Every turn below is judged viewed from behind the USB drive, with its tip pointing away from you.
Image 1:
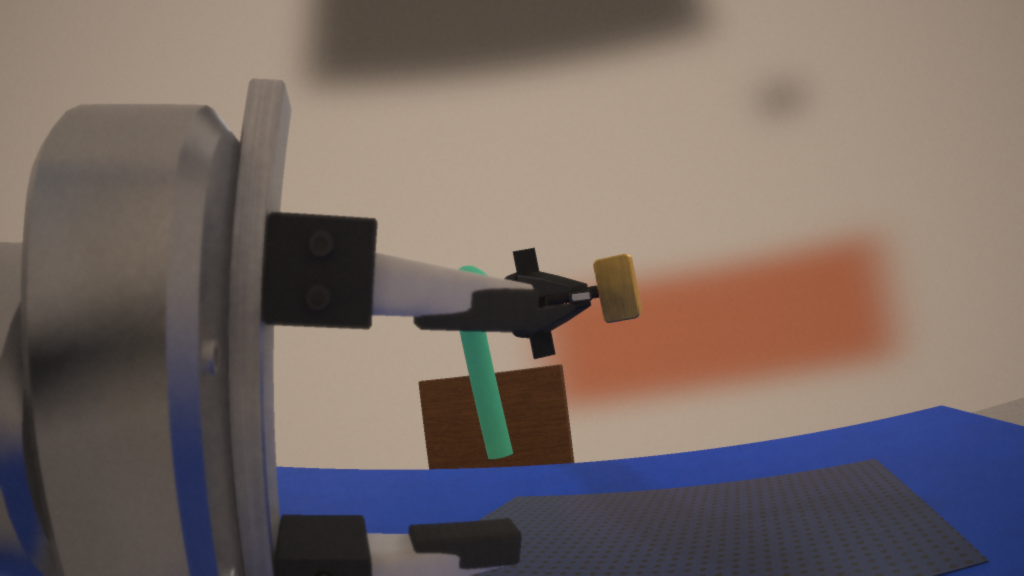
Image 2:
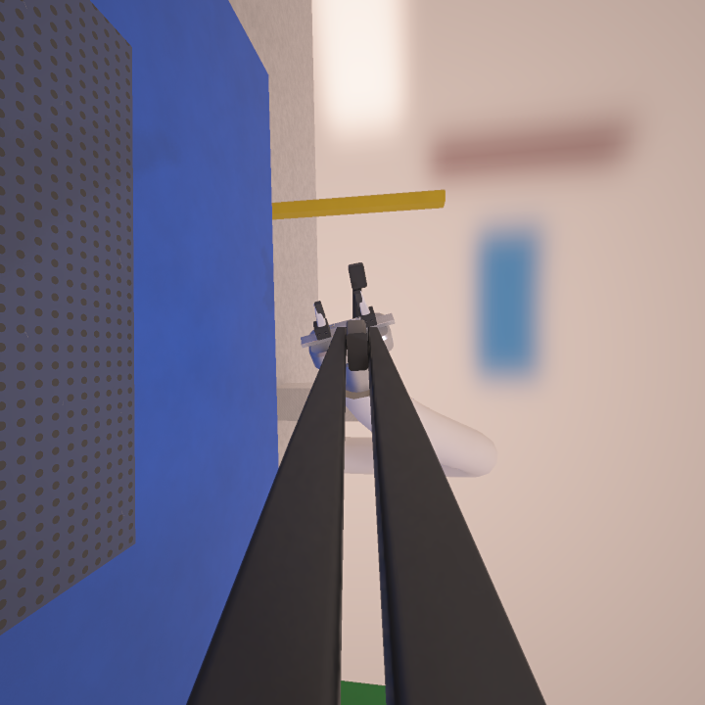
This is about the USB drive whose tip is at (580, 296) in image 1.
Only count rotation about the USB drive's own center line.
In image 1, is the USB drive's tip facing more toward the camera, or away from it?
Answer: toward

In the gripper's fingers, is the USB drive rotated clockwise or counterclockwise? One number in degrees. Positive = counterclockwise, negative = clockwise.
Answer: +4

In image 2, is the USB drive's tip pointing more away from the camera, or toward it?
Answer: away
